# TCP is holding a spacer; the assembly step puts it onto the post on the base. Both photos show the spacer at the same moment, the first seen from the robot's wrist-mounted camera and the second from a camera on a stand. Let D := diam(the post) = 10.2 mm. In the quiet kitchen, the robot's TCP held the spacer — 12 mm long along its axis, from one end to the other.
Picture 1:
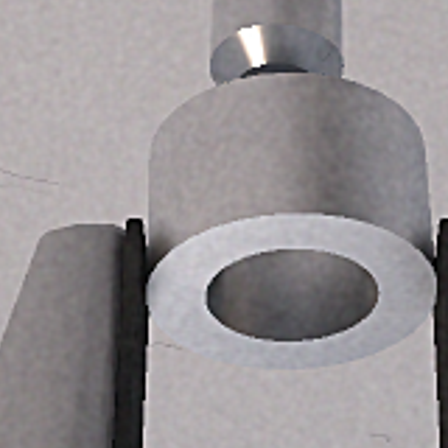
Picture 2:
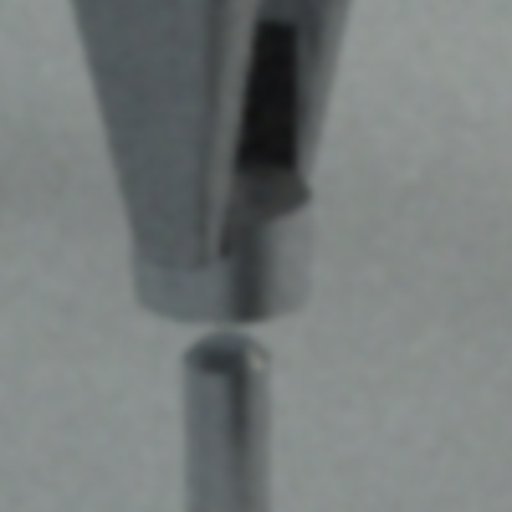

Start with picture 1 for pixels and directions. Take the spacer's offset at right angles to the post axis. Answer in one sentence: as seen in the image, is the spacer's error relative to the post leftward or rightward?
Its error is rightward.
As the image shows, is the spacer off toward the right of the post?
Yes
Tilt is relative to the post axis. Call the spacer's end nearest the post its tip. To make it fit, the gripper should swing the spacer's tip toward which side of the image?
Right
